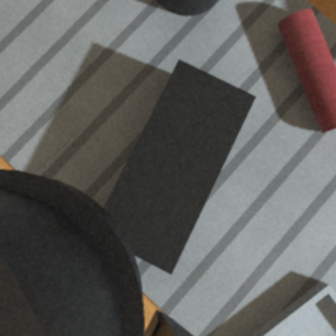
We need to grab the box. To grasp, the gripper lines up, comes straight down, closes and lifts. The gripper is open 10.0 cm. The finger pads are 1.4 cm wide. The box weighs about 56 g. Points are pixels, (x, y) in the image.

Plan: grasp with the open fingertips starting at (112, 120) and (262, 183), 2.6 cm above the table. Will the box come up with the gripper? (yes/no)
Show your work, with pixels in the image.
Way in: clear.
The fingers overlap it by 1.1 cm from their tips.
Width at the pads: 5.2 cm
Once gripped, the pads press on it head-on.
Weight: about 56 g
Center of mass: (173, 165), 1.0 cm horizontally from the middle of where it's gripped
The pads can hold that.
Answer: yes
